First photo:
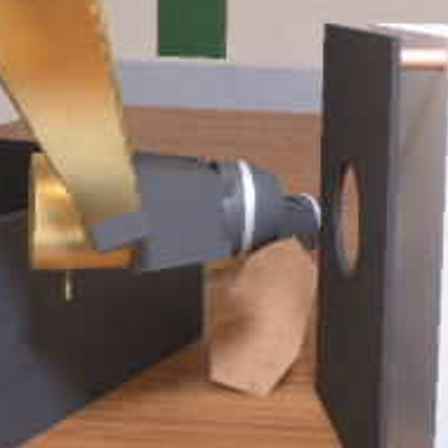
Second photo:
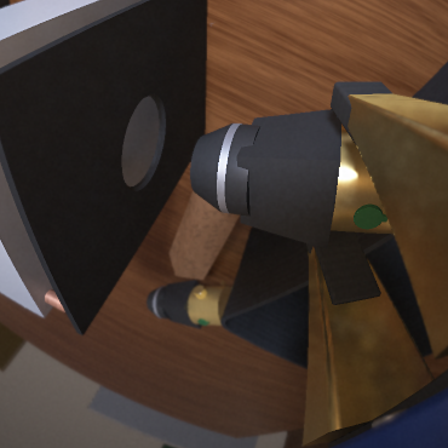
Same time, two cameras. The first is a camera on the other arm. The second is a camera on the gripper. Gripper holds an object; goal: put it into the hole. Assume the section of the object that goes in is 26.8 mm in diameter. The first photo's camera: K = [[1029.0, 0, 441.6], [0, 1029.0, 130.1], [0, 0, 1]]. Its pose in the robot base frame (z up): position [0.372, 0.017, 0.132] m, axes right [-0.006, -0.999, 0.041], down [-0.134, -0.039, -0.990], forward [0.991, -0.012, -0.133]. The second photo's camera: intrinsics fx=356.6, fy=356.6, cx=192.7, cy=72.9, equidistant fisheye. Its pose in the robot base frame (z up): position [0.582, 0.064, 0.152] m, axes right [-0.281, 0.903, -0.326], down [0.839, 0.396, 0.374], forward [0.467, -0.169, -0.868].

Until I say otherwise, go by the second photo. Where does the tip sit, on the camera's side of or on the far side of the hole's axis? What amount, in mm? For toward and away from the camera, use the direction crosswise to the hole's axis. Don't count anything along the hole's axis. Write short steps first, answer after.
The second photo: tip at (201, 164), hole at (146, 143)
The first photo: tip at (274, 208), hole at (345, 218)
Let g be the gap along the axis, d the offset away from the second photo's camera, and s the offset downward in the second photo
s ≈ 3.0 mm
In the second photo it looks 17.8 mm out along the axis: 0.92 g + 0.39 d - 0.01 s = 17.8
In the first photo it looks -3.2 mm across the axis (down is positive): 0.62 d - 0.78 s = -3.2
Solving: g = 20.0 mm, d = -1.4 mm
Answer: camera's side, 1.4 mm
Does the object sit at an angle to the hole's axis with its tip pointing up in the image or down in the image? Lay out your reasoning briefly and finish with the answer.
Tip at (201, 164)
30 mm back along its center line: (300, 175)
If it were straight, that would be at (299, 182)
The difference has a component of 7.2 px up in the image
At about 3.47 px/mm, that's 7.2 / 3.47 = 2.1 mm
Its back end leans asin(2.1 / 30) = 4° that way, so its tip points down in the image
Answer: down
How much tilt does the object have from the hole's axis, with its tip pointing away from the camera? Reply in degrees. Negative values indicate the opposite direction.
6
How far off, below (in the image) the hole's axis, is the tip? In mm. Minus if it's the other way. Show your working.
Tip at (201, 164), hole at (146, 143)
Gap along the axis ≈ 19.9 mm
Pushed straight in, it lands at (142, 151)
Its miss has a component of 9.2 px down in the image
Scale that way ≈ 3.07 px/mm
Offset = 9.2 / 3.07 = 3.0 mm
Answer: 3.0
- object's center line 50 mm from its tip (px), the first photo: (86, 211)
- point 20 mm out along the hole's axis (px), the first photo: (275, 220)
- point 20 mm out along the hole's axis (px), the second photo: (204, 155)
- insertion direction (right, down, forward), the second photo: [-0.95, -0.13, 0.30]
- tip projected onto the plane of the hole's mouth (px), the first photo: (344, 206)
